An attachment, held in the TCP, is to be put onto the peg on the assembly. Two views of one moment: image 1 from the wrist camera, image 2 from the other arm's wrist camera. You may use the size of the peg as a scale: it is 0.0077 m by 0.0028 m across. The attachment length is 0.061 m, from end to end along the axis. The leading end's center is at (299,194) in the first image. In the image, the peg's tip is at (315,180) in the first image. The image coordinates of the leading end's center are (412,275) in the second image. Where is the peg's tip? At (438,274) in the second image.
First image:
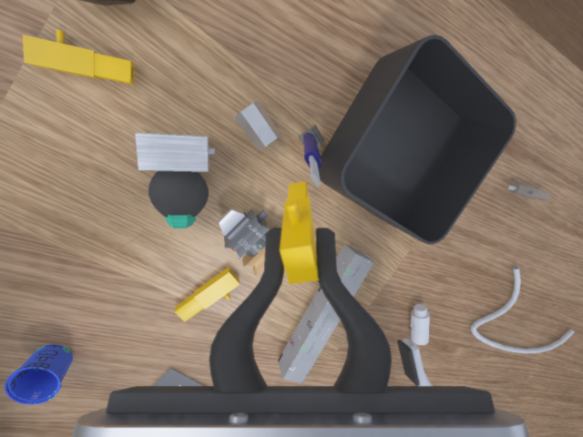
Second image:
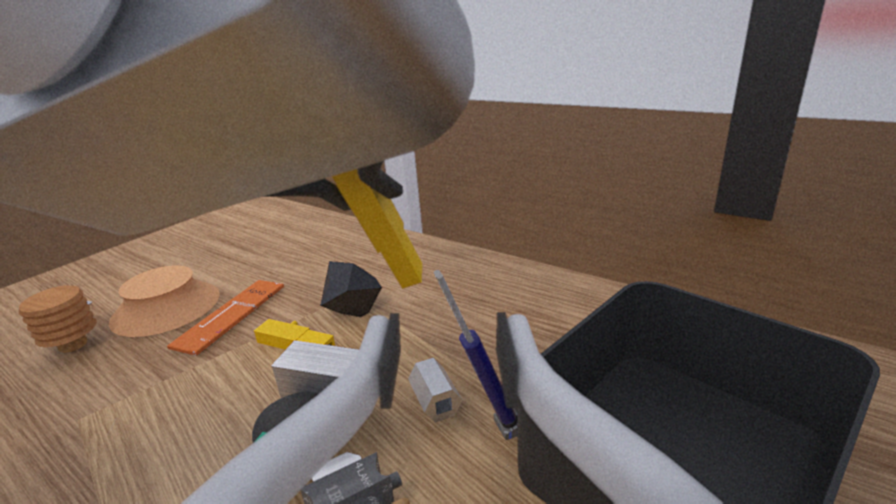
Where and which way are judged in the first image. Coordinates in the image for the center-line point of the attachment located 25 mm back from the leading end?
(299,217)

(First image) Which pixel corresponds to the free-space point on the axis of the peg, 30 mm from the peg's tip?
(319,202)

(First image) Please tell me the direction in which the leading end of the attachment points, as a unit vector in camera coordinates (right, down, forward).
[0.00, -0.50, 0.87]

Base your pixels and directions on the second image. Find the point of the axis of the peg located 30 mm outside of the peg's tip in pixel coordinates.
(411,220)

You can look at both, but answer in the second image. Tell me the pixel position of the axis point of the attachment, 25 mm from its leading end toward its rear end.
(388,232)

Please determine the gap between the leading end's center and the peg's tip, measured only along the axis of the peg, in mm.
6 mm

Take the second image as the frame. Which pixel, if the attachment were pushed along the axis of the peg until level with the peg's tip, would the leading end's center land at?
(417,285)

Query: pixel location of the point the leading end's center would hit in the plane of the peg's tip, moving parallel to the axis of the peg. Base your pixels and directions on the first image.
(299,190)

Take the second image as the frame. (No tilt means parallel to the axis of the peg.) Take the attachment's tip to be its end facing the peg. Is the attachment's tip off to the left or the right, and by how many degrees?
The right, 2°

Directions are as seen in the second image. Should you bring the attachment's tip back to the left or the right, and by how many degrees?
The left, 2°

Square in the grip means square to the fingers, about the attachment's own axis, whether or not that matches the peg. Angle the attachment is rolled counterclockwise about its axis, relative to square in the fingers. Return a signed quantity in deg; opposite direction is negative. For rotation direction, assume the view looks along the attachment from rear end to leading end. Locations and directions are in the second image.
+11

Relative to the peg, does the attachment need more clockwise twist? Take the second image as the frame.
No.

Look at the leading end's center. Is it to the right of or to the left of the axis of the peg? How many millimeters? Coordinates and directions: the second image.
left, 11 mm

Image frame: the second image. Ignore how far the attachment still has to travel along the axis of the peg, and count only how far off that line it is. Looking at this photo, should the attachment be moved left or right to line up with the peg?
It should be moved right.

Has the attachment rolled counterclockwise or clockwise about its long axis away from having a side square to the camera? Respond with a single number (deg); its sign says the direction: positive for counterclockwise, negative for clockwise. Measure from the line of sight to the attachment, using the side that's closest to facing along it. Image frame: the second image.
-20

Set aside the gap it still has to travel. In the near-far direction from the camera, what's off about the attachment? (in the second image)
It's too near the camera.

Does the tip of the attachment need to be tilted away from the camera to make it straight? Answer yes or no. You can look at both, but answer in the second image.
no

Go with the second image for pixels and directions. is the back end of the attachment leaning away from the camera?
no

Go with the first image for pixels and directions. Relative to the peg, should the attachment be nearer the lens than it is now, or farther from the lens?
Nearer

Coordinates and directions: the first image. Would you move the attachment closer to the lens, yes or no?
Yes
